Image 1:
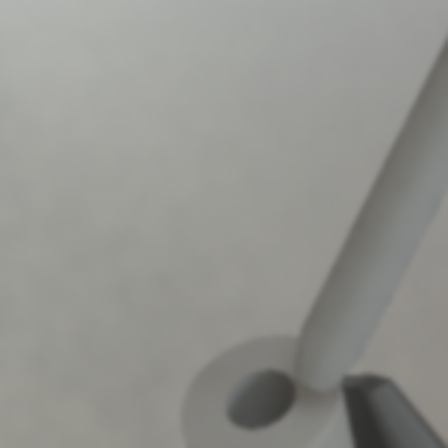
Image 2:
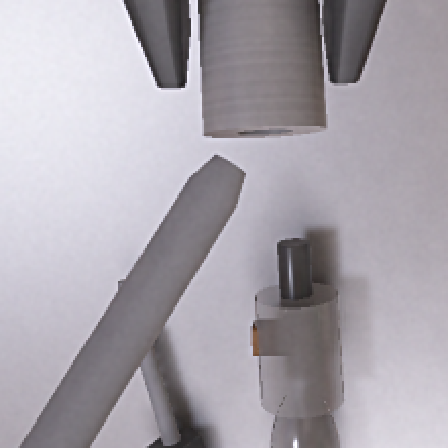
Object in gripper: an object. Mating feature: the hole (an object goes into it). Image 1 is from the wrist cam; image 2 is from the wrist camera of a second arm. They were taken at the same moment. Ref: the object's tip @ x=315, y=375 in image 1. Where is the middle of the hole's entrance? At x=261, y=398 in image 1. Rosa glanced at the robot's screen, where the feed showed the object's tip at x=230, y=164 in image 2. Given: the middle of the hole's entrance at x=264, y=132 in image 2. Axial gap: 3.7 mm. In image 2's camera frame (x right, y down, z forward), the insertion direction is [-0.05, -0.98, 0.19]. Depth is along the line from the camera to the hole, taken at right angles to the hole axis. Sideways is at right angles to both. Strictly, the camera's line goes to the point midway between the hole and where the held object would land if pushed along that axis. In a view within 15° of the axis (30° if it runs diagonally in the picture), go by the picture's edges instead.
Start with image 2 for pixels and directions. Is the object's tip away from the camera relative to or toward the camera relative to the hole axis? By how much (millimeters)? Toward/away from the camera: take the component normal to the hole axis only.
toward, 4 mm
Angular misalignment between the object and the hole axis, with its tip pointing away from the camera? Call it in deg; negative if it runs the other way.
5
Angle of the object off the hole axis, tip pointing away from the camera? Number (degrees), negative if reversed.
5
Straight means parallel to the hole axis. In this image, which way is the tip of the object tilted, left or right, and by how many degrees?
Right, 34 degrees
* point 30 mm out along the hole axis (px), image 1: x=201, y=161
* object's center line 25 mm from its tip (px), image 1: x=432, y=144
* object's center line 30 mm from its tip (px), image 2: x=78, y=409
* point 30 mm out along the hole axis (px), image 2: x=278, y=403
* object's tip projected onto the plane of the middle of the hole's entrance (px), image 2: x=229, y=131
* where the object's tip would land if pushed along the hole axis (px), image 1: x=321, y=401
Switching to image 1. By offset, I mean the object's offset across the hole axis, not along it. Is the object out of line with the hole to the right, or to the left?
right
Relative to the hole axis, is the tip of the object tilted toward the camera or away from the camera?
toward
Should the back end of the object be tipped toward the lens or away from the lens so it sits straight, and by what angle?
Toward the lens, 8°
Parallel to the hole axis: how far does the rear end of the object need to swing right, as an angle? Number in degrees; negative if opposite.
-34
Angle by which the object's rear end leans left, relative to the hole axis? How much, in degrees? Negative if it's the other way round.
-34
